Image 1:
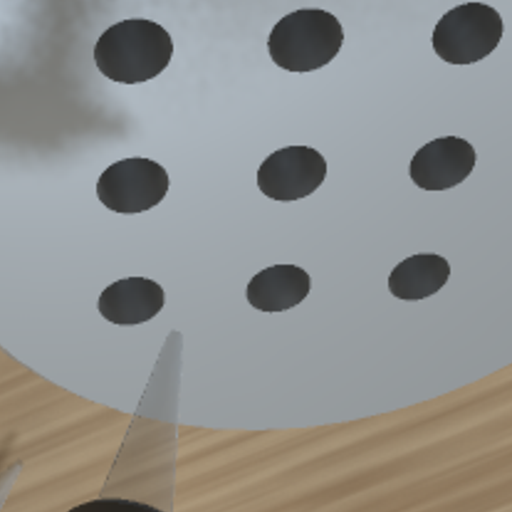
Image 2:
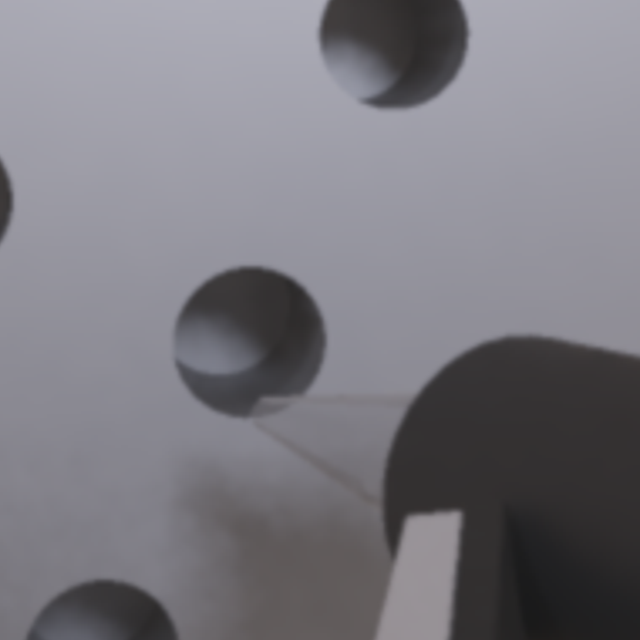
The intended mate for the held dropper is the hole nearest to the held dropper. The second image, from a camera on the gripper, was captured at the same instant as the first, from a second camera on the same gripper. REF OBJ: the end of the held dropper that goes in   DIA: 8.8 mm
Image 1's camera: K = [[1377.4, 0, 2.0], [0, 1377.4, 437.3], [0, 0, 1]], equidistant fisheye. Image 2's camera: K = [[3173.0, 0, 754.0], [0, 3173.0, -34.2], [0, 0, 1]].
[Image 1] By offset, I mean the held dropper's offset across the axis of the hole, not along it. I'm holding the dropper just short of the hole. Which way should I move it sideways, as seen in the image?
Left.

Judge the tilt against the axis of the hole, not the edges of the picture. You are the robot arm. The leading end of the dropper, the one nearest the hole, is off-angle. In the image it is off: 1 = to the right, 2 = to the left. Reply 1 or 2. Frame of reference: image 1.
1

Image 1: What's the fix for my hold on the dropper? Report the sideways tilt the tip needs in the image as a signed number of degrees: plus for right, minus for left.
-21°

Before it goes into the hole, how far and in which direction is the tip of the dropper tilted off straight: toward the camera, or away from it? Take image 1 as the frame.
4° toward the camera

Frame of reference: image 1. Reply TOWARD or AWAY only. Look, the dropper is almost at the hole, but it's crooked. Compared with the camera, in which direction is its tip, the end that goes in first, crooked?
TOWARD

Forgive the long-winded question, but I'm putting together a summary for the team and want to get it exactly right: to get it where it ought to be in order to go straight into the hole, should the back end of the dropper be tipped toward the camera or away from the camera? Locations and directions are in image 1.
Toward

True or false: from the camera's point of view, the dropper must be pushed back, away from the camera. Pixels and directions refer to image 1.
True

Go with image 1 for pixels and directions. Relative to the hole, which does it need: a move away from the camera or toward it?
away
